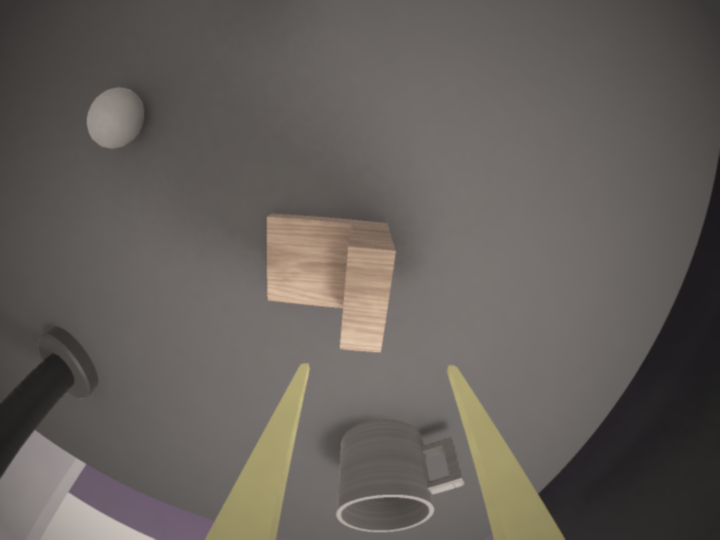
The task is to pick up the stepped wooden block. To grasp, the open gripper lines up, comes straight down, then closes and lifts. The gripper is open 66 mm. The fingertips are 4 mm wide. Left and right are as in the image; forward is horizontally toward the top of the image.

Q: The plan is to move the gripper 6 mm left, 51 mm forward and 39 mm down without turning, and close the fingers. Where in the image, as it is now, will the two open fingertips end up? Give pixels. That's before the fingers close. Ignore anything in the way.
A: [302, 238] and [430, 241]

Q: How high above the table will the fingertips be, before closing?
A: 37 mm

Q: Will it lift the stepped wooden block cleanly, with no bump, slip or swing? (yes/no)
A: yes

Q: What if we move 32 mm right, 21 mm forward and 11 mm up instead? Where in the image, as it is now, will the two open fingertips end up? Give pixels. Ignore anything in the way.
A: [379, 344] and [527, 341]

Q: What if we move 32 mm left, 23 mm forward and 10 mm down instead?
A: [244, 310] and [382, 316]

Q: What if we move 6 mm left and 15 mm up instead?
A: [290, 386] and [441, 389]

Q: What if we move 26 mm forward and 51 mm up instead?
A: [277, 404] and [493, 405]
